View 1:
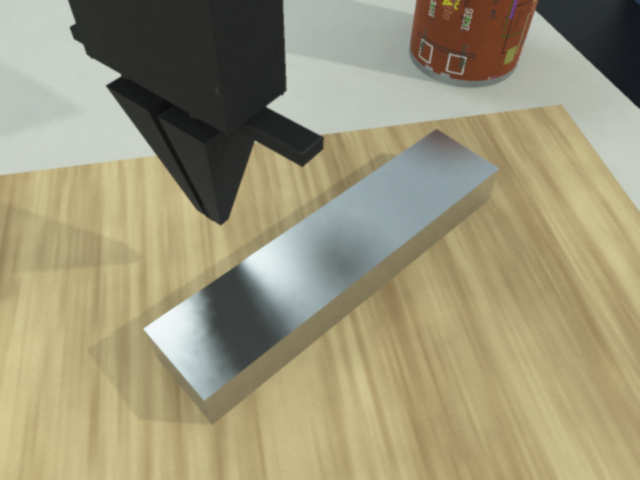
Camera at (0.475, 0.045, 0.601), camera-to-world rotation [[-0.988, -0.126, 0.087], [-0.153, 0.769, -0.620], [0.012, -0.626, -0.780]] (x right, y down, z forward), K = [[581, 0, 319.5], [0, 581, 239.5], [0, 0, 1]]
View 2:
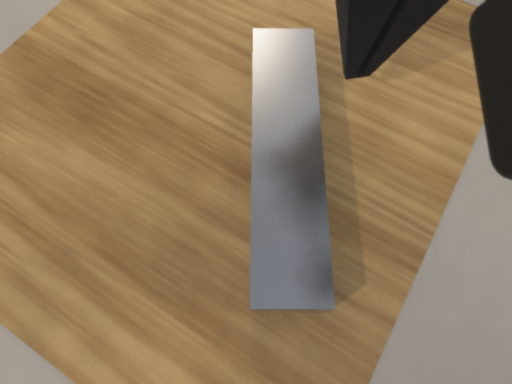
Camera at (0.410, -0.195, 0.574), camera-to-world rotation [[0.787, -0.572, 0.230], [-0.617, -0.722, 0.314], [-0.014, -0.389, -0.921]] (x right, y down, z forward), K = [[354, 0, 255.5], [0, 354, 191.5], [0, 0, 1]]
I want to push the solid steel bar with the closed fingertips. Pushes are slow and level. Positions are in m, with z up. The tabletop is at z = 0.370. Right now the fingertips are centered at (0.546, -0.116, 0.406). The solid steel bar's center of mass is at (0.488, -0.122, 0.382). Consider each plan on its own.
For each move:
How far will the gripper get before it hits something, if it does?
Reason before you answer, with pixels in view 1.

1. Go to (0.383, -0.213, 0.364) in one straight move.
Path of the gripper's tip: (212, 216) to (541, 173)
Height above the table: 0.036 m to -0.006 m
After 0.057 m, a finger hits the solid steel bar at (328, 205).
Answer: About 0.057 m

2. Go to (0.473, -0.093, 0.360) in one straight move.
Path of the gripper's tip: (212, 216) to (363, 336)
Height above the table: 0.036 m to -0.010 m
After 0.024 m, a finger hits the solid steel bar at (255, 254).
Answer: About 0.024 m
